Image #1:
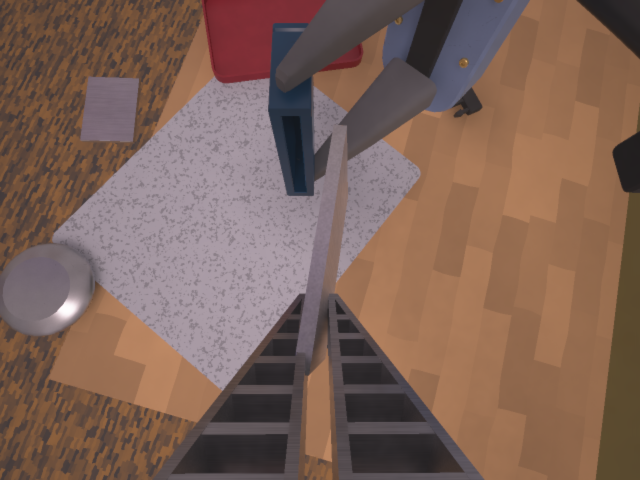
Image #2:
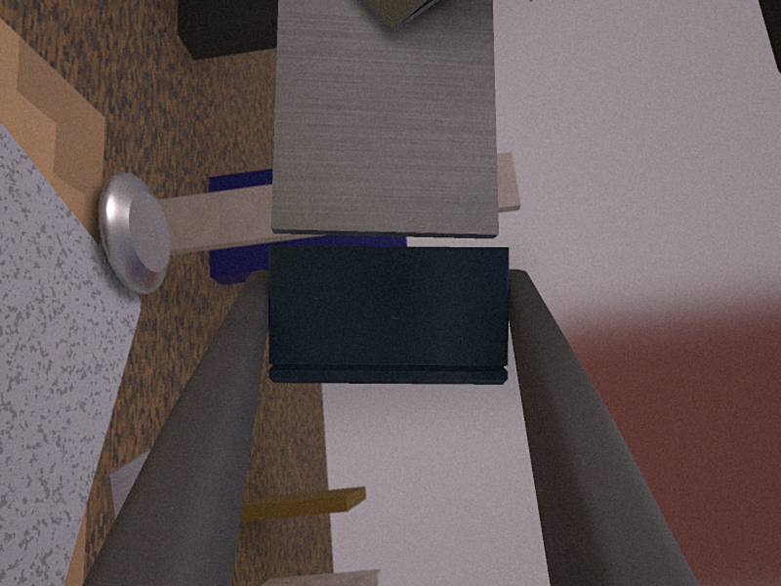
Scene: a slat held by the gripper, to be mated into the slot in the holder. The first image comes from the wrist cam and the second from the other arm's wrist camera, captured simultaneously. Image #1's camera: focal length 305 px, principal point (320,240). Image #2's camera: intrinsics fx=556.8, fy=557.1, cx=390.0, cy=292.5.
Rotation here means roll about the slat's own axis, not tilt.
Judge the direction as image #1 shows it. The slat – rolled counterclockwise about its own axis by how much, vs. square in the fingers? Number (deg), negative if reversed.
6
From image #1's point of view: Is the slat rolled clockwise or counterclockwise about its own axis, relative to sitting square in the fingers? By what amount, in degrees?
Counterclockwise, 6°
